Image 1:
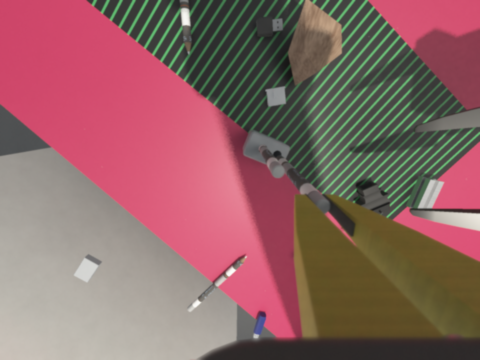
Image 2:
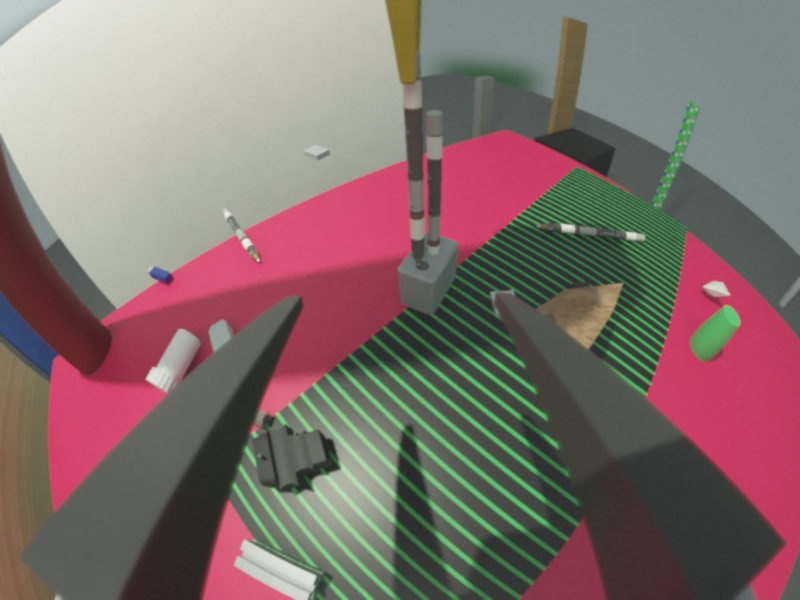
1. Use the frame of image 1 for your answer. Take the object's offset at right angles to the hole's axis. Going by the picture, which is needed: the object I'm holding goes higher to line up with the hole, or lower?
higher
